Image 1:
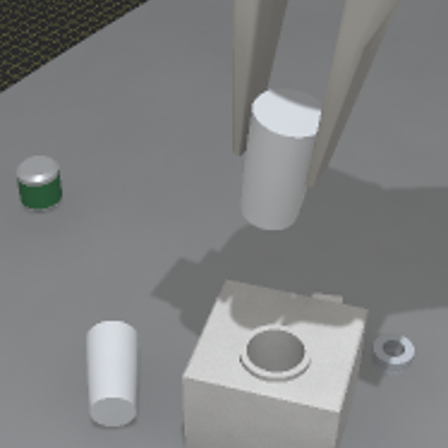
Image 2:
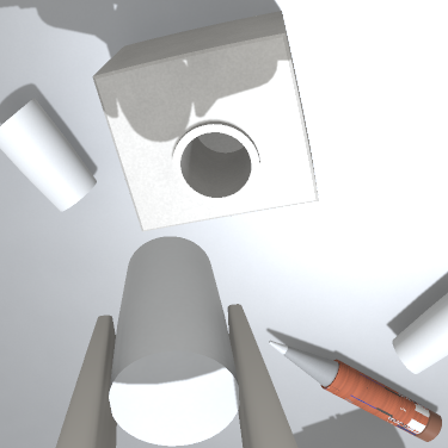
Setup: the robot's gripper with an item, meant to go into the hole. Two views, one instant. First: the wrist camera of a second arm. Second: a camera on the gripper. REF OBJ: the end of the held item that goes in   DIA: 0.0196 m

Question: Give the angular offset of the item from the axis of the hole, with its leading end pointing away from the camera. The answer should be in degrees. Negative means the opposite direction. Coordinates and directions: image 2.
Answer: 0
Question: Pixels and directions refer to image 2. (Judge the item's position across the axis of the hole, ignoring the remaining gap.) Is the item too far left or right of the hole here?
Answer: left
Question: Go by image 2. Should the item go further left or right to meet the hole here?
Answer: right
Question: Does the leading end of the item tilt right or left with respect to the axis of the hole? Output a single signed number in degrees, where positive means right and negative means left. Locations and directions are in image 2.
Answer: -9
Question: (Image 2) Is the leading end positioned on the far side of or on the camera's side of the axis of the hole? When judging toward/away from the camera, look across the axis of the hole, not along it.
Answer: Far side
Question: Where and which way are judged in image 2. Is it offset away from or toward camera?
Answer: Away
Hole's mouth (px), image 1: (275, 350)
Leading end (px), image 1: (269, 209)
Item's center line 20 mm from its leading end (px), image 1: (280, 159)
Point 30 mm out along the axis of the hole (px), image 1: (279, 285)
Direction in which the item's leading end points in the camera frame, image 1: [-0.14, 0.60, 0.79]
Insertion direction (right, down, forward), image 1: [-0.02, 0.69, 0.72]
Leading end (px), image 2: (169, 272)
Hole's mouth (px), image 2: (215, 165)
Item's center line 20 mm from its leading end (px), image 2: (171, 333)
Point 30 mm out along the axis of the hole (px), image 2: (206, 211)
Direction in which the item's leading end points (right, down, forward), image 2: [-0.03, -0.59, 0.81]
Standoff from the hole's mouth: 58.9 mm
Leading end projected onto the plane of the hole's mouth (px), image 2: (198, 166)
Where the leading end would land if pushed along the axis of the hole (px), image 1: (262, 345)
